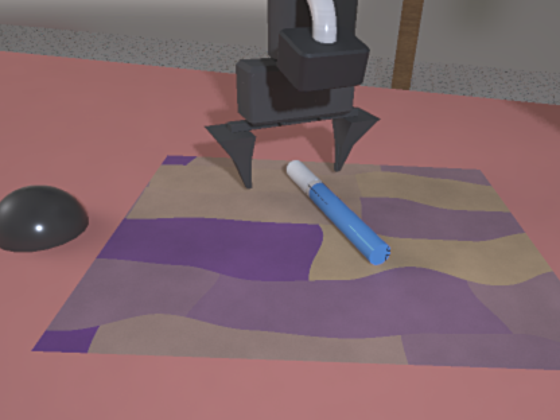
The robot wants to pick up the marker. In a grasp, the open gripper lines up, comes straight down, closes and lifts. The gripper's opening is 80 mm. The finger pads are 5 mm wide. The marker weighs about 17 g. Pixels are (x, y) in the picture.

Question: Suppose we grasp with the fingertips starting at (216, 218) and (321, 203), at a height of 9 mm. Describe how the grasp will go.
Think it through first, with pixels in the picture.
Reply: Way in: a finger hits the marker at (325, 194).
Answer: A finger hits the marker on the way in.
